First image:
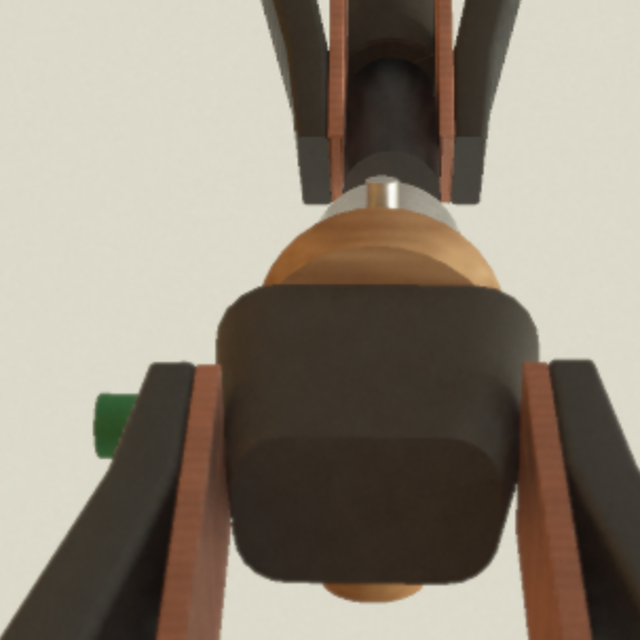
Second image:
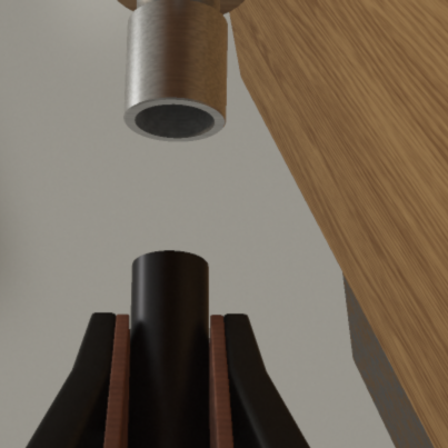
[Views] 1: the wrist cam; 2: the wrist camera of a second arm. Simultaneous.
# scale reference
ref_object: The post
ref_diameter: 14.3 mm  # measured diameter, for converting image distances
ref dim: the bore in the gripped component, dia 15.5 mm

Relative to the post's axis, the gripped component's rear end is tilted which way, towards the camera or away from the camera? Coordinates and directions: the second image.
towards
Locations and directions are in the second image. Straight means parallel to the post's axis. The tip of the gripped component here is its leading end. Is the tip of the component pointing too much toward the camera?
No
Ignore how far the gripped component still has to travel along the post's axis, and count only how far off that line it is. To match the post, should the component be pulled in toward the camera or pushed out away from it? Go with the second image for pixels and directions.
Pushed out
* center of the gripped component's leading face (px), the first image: (387, 255)
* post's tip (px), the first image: (391, 197)
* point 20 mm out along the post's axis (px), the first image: (391, 255)
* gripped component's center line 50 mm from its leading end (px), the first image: (375, 394)
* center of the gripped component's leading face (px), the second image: (174, 121)
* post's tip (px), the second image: (170, 266)
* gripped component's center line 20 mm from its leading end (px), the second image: (177, 27)
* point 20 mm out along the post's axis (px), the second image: (171, 172)
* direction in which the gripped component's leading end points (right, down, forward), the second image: [-0.03, 0.98, -0.20]
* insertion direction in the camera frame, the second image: [0.00, 0.94, -0.34]
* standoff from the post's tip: 28.7 mm
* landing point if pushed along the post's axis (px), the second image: (173, 257)
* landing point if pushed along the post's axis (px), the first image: (387, 170)
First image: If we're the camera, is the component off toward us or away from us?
toward us
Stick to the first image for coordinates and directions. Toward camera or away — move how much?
4.1 mm away from the camera.
